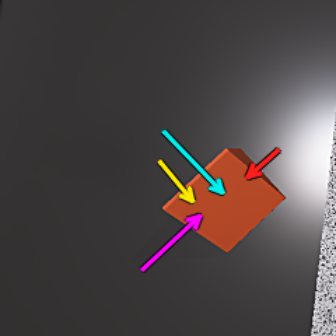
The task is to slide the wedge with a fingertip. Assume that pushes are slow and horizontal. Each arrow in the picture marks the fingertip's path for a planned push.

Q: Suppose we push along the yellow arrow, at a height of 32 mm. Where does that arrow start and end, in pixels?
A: From (160, 161) to (192, 201)

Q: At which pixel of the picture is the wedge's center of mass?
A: (222, 194)

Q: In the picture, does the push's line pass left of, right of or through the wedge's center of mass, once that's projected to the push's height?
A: Left of it

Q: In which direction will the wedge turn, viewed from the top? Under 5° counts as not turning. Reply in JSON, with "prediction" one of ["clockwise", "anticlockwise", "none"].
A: {"prediction": "anticlockwise"}
